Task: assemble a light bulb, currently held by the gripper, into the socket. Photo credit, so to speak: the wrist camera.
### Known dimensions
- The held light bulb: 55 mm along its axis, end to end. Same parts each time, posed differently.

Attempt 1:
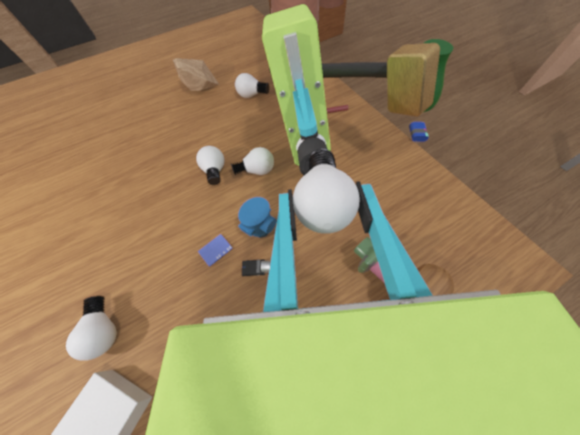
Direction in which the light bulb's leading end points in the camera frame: [0.03, -0.76, 0.65]

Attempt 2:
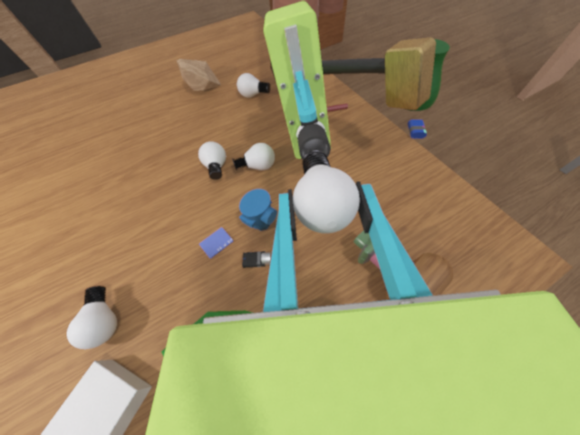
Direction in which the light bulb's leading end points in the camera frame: [-0.09, -0.74, 0.67]
